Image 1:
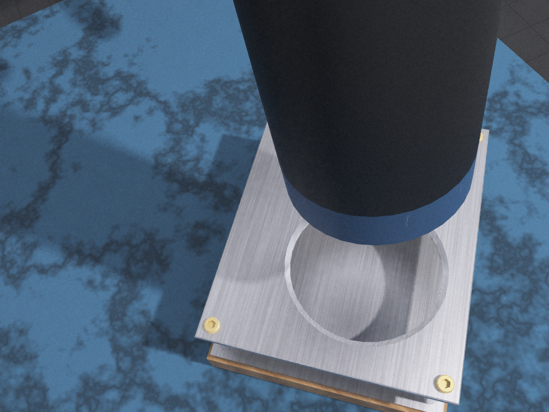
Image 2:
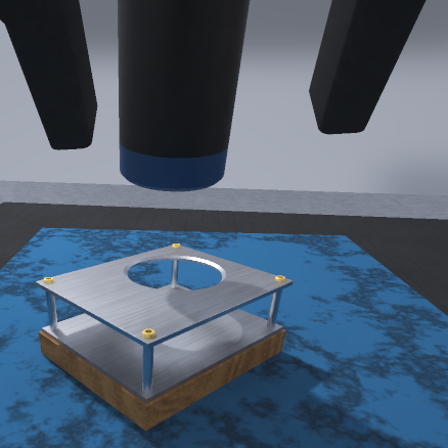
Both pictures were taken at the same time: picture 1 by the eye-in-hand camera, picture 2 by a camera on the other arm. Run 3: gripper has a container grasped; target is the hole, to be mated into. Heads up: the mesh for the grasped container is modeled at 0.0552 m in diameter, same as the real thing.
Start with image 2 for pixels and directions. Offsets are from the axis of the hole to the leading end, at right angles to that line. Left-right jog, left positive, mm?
-4.6 mm
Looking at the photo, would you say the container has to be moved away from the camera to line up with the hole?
Yes
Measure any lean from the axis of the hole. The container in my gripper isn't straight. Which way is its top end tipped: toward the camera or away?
Toward the camera.
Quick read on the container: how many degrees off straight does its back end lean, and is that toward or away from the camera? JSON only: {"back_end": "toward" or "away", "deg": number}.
{"back_end": "toward", "deg": 9.6}
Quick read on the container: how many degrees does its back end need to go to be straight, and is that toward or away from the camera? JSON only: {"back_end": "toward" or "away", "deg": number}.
{"back_end": "away", "deg": 9.6}
